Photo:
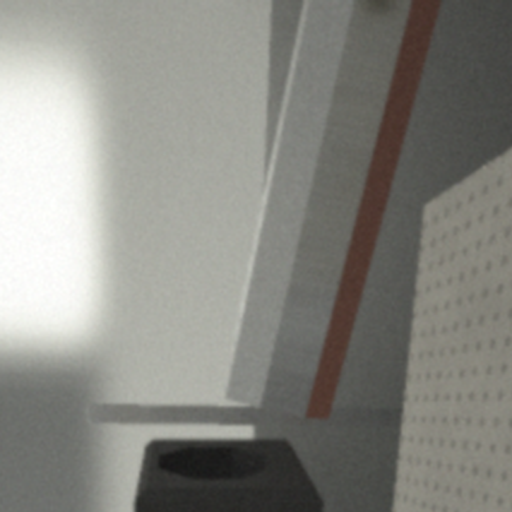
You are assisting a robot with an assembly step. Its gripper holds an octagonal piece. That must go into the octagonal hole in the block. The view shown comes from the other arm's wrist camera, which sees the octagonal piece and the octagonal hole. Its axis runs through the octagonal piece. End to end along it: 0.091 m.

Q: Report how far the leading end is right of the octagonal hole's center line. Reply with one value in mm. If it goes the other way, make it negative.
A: +11.9

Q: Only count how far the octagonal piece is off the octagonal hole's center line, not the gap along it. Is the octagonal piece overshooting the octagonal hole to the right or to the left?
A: right

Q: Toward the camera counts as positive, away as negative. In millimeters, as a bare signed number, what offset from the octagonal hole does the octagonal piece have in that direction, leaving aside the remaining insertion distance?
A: -6.4

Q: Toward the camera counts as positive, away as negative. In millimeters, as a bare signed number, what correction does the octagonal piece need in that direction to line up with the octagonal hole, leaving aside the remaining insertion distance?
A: 6.4

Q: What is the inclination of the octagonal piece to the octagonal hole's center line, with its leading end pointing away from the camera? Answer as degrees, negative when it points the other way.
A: -8

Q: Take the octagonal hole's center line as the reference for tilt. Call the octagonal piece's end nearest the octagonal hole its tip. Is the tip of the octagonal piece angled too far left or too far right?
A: Too far left

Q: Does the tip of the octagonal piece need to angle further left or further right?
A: Further right

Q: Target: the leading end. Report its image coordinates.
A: [273, 407]

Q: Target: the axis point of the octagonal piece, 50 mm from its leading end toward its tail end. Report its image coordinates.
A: [341, 122]

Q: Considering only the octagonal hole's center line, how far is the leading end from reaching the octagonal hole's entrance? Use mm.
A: 9.9 mm

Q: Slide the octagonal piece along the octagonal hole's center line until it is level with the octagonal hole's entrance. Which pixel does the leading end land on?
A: [270, 454]

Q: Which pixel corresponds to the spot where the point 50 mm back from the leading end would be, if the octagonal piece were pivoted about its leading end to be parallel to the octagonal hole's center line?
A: [293, 106]
